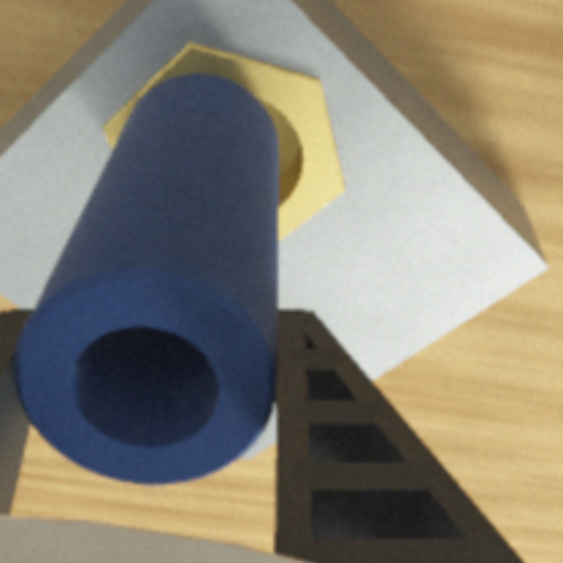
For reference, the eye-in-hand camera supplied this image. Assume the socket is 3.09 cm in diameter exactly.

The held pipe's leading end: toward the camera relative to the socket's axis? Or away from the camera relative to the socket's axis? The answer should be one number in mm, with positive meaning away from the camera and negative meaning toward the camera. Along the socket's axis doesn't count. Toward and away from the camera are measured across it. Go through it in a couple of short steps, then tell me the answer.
Tip at [201, 150], socket at [227, 160]
Gap along the axis ≈ 2.7 mm
Pushed straight in, it lands at [202, 143]
Its miss has a component of 13.5 px toward the camera
Scale that way ≈ 4.36 px/mm
Offset = 13.5 / 4.36 = 3.1 mm
Answer: -3.1
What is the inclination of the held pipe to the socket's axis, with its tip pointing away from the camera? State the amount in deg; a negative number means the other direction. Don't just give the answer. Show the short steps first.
Tip at [201, 150]
50 mm back along its center line: [173, 270]
If it were straight, that would be at [175, 317]
The difference has a component of 43.5 px toward the camera
At about 5.22 px/mm, that's 43.5 / 5.22 = 8.3 mm
Its tail end leans asin(8.3 / 50) = 10° that way, so its tip points away from the camera
Answer: 10
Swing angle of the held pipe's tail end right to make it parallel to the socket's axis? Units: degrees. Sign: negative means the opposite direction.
1
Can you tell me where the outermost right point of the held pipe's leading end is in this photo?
[278, 162]
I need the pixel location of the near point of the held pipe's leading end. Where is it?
[210, 74]
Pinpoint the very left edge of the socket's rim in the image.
[150, 149]
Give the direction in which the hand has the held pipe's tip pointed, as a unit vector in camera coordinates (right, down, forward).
[-0.01, -0.46, 0.89]
